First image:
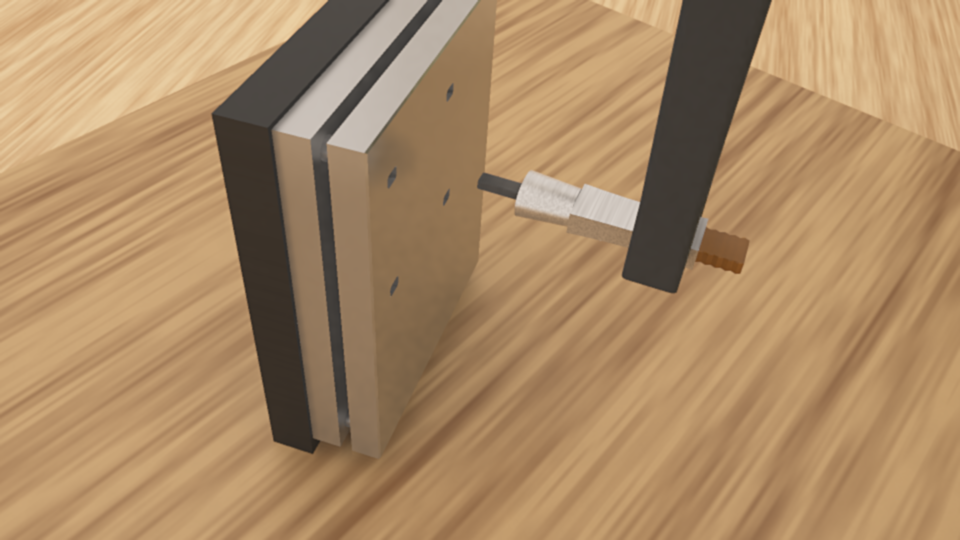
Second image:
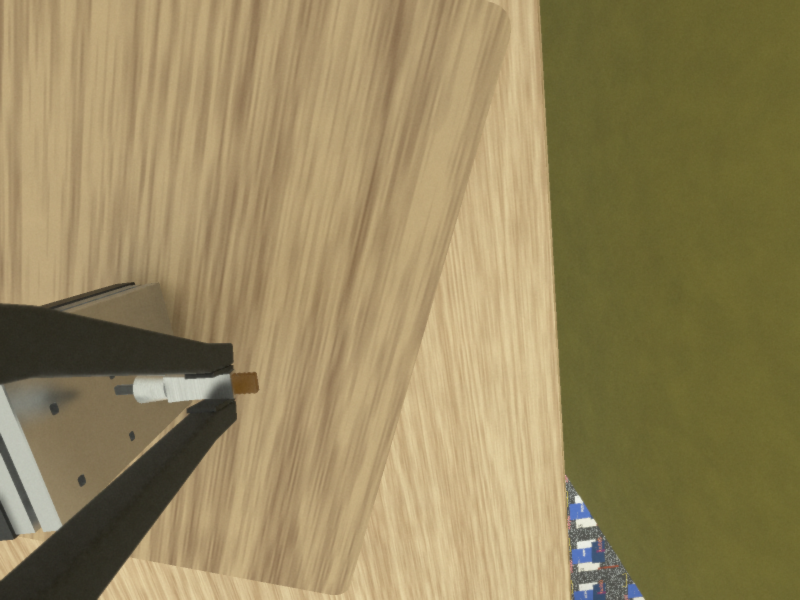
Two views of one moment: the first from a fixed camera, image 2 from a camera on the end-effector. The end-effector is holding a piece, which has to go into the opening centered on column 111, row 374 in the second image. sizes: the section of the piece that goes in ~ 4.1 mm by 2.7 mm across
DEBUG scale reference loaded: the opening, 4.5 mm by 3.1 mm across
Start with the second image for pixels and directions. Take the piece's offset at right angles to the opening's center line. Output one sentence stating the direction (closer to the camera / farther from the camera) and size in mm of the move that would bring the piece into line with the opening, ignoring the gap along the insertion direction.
Move it 8.2 mm farther from the camera.

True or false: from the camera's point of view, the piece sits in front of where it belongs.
True

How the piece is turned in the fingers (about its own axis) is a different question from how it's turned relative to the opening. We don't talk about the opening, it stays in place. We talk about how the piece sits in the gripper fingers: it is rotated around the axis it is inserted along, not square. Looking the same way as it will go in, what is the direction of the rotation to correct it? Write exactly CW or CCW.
CW

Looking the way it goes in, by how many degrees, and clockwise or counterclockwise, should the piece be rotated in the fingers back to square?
It should be rotated 13.3° clockwise back to square.

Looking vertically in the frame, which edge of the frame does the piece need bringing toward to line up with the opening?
The top edge

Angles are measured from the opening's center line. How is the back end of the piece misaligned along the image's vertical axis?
Tilted down

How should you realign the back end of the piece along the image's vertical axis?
Tilt it up
